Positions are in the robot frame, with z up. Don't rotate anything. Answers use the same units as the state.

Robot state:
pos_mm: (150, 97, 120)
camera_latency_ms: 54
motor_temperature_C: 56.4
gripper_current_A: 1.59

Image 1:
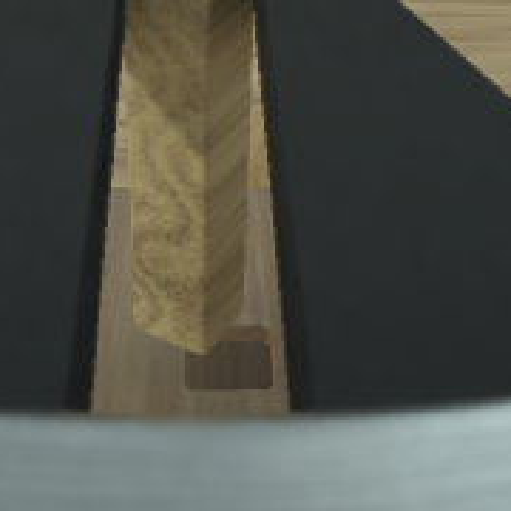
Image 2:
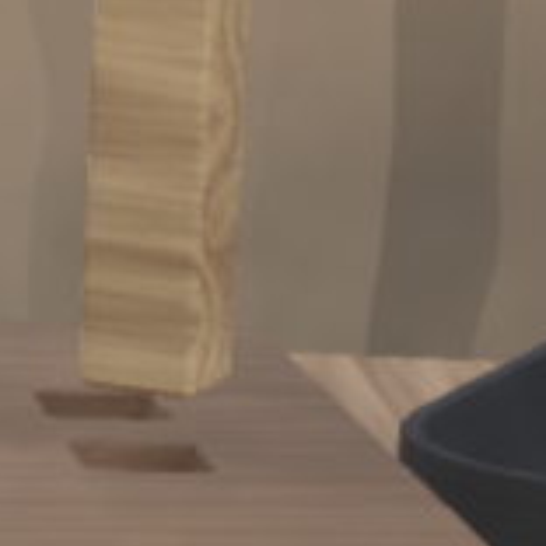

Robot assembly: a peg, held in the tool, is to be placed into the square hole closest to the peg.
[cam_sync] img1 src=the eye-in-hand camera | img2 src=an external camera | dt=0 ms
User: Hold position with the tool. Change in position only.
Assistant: (0, 0, 0)
